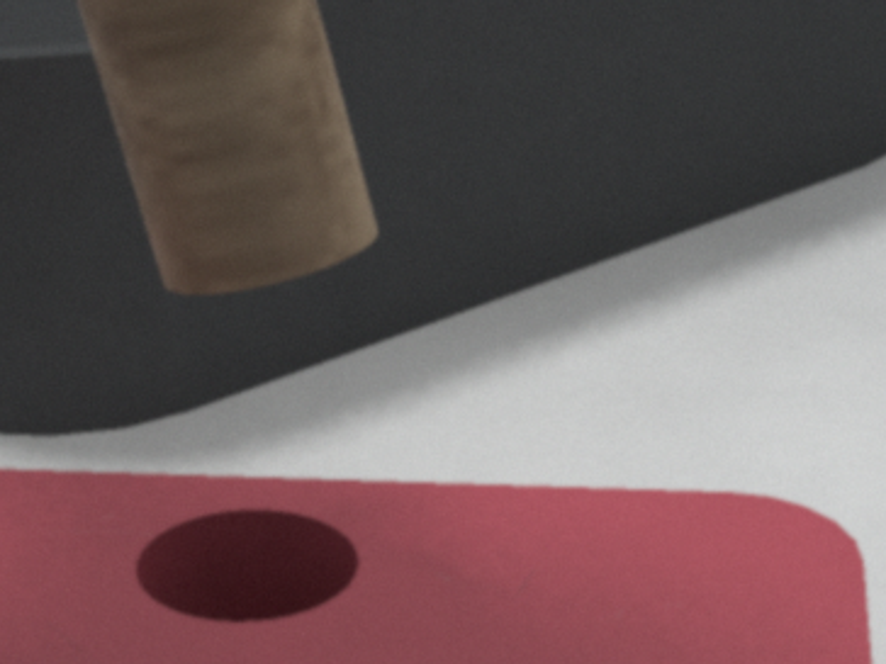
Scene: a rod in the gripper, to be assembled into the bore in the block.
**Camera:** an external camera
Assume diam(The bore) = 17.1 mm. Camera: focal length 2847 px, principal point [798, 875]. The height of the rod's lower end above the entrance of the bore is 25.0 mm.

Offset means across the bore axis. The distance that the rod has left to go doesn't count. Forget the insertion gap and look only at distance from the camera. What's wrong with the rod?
Too far from the camera.
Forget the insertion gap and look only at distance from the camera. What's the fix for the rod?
Move it toward the camera.
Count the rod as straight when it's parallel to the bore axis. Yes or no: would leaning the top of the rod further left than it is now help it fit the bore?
no
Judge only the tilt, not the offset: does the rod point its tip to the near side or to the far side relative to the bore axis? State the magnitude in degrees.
near side, 11°
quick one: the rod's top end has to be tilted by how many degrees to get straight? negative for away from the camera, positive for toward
+11°
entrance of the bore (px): [247, 564]
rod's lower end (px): [270, 256]
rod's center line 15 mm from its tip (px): [212, 52]
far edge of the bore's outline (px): [244, 509]
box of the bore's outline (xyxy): [135, 509, 358, 622]
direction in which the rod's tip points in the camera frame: [0.19, 0.86, 0.46]
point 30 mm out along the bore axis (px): [219, 202]
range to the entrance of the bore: 22.7 cm
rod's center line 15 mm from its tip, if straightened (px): [257, 58]
